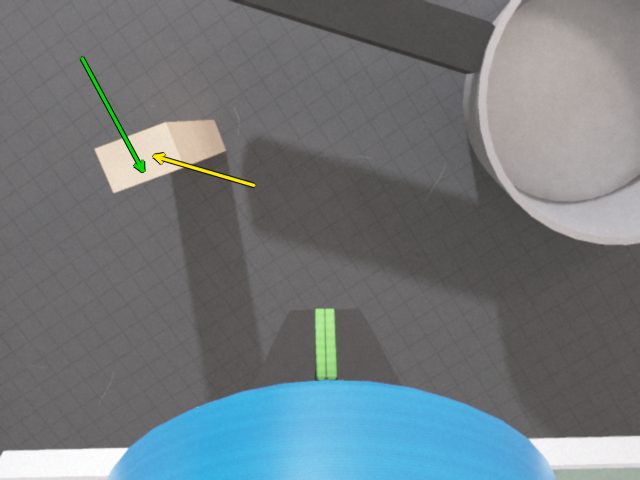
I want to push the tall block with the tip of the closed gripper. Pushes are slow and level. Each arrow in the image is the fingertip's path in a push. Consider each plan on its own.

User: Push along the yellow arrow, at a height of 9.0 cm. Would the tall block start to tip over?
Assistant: Yes.

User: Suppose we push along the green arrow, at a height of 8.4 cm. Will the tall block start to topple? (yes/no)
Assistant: yes
